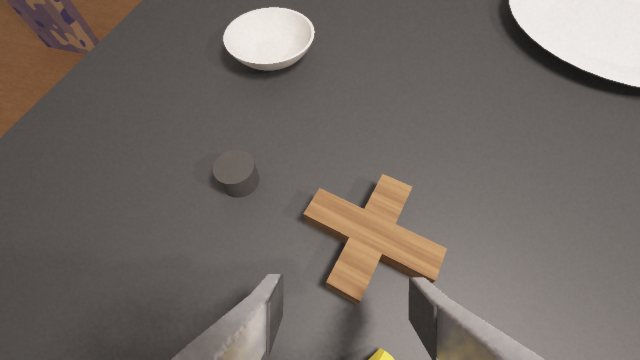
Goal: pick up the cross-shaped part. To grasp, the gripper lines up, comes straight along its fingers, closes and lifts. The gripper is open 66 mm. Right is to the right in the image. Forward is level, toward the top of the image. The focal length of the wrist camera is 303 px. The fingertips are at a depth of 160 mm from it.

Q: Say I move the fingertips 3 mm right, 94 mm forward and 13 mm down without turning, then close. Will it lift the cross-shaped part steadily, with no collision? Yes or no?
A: No

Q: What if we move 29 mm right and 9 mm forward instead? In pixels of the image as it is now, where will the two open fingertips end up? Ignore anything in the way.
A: (337, 278) and (459, 281)

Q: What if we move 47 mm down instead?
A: (292, 307) and (391, 310)

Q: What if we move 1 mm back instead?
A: (283, 296) and (408, 299)
